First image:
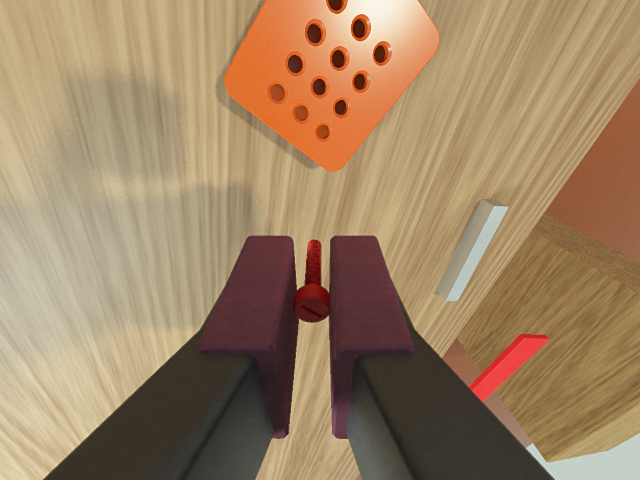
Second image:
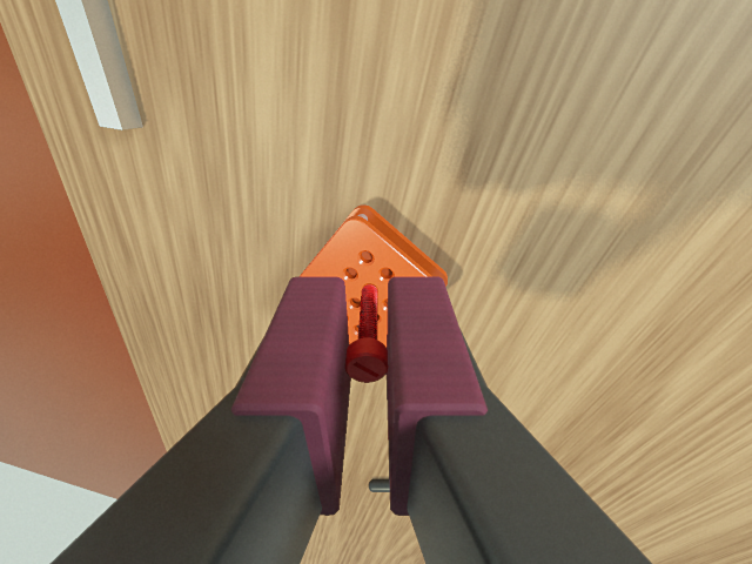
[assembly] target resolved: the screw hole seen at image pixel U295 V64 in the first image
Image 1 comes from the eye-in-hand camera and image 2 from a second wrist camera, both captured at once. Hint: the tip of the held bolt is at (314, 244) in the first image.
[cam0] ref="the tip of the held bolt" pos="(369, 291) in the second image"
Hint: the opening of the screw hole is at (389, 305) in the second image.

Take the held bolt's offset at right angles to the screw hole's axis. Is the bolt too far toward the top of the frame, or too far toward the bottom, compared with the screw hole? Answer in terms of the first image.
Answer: Too far toward the bottom

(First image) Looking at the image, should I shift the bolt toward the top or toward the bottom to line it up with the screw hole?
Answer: Shift it toward the top of the image.

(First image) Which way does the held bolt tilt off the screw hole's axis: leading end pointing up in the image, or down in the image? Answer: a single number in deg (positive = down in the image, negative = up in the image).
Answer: 0

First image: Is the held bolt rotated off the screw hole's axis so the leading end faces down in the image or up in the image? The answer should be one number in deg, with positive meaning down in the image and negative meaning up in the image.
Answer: 0

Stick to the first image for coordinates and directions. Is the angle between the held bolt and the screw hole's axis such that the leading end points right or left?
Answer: right

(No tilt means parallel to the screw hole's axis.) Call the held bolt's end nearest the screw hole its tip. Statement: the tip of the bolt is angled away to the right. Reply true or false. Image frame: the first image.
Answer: true
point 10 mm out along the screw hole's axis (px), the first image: (298, 63)
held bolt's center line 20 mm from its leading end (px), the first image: (312, 296)
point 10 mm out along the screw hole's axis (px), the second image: (385, 318)
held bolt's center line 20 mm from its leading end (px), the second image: (367, 352)
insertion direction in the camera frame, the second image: [0.19, -0.53, 0.83]
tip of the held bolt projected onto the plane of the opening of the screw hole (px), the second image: (397, 215)
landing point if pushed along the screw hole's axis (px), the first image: (295, 180)

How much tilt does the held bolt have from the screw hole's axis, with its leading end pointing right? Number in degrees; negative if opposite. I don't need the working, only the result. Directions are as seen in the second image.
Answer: -10

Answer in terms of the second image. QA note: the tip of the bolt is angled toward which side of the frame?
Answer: Left
